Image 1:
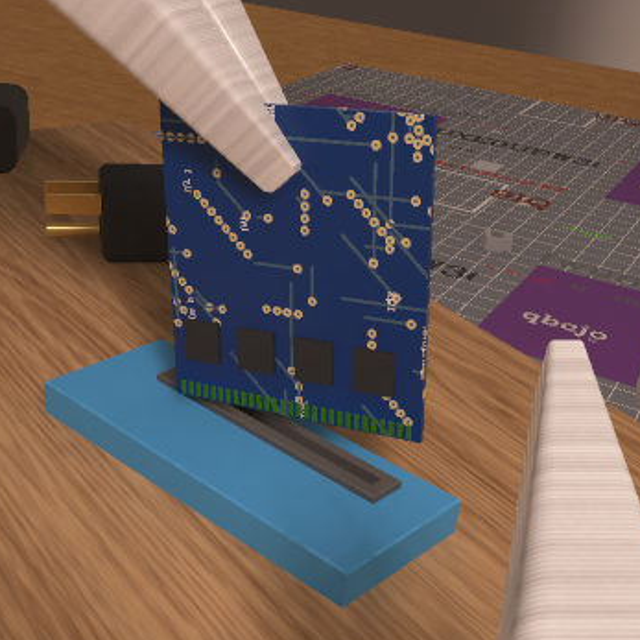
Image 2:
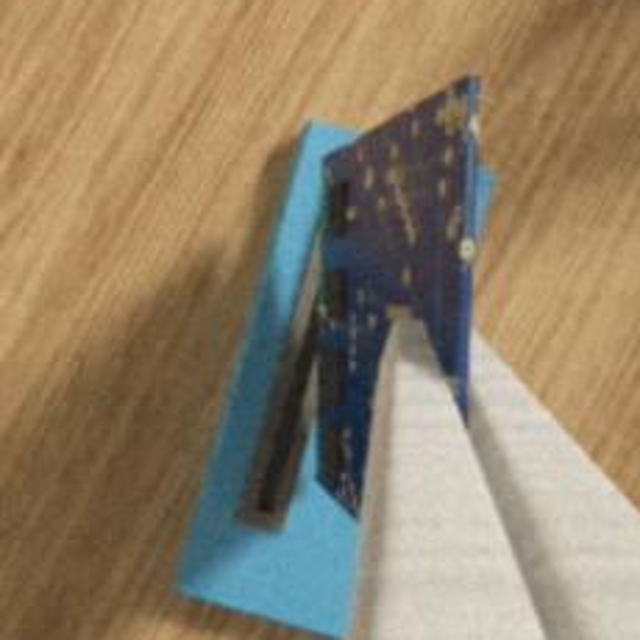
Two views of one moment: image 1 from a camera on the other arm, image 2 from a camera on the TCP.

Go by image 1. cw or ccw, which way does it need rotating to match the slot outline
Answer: cw
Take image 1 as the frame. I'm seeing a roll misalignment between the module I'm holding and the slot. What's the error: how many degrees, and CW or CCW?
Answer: 16° CCW
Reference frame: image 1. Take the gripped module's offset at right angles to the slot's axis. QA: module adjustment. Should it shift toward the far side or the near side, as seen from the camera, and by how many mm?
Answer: Far side, 4.1 mm
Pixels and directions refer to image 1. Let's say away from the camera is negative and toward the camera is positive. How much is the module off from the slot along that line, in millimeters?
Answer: +4.1 mm
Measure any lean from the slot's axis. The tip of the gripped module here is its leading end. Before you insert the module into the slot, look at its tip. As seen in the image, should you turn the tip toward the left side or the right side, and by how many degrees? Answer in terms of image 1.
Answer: The left side, 6 degrees
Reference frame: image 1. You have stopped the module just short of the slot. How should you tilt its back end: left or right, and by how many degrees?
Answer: Right, 6°
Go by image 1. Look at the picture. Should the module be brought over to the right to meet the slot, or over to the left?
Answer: left
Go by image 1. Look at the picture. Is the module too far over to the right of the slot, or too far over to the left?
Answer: right
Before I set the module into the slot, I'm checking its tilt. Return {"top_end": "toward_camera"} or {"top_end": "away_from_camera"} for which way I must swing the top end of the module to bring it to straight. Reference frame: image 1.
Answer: {"top_end": "toward_camera"}
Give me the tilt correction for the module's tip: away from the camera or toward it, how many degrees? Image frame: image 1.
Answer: Away from the camera, 4°
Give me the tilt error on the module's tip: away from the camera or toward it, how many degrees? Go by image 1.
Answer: Toward the camera, 4°
